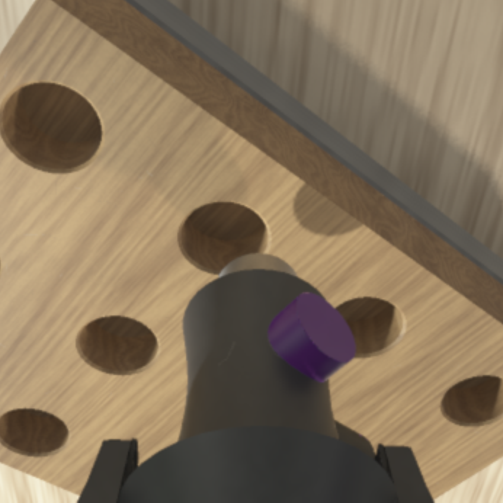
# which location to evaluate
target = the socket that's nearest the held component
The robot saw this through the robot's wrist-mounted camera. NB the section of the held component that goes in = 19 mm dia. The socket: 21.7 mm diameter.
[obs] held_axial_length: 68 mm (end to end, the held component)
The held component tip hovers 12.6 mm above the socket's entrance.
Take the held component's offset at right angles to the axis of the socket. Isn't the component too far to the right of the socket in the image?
Yes
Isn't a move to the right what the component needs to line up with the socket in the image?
No
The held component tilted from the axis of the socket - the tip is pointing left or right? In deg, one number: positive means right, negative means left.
0
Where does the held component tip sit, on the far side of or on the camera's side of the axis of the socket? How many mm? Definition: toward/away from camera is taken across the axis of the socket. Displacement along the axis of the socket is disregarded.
far side, 2.8 mm
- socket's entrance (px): (224,239)
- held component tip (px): (258,283)
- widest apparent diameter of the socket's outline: 88 px
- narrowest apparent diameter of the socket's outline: 70 px
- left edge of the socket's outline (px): (180,238)
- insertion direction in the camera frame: [-0.02, -0.49, 0.87]
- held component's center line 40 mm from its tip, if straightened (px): (258,440)
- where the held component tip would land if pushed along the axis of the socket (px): (258,249)
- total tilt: 0°
